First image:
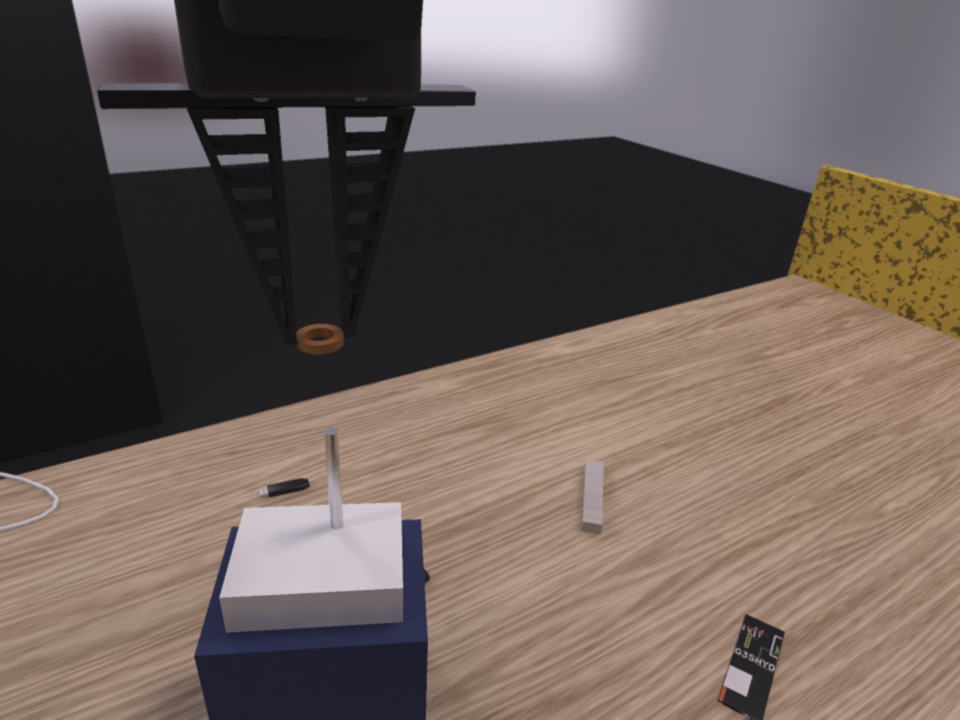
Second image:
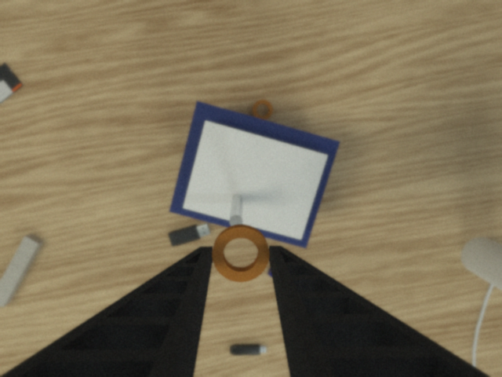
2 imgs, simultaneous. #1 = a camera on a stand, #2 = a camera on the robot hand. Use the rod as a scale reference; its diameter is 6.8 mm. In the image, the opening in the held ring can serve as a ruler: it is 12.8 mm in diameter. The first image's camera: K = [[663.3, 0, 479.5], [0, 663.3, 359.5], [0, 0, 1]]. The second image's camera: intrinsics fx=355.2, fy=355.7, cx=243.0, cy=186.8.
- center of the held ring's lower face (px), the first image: [320, 343]
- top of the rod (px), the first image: [330, 431]
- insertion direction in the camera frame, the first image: [-0.06, 0.87, 0.49]
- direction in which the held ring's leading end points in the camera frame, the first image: [-0.05, 0.87, 0.49]
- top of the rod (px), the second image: [236, 221]
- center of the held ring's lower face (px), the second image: [240, 250]
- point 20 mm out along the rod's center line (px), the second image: [235, 232]
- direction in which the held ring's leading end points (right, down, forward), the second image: [-0.01, -0.16, 0.99]
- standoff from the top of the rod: 5.0 cm
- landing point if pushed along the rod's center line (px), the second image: [240, 218]
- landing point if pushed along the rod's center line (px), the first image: [326, 433]
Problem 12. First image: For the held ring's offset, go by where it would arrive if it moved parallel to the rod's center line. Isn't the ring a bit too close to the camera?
Yes
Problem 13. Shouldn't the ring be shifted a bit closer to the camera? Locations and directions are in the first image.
No
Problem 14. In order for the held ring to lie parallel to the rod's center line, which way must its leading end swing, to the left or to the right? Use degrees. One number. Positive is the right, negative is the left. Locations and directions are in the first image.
0
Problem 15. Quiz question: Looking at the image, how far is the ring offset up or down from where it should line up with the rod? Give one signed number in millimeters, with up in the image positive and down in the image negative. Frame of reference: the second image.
+2 mm
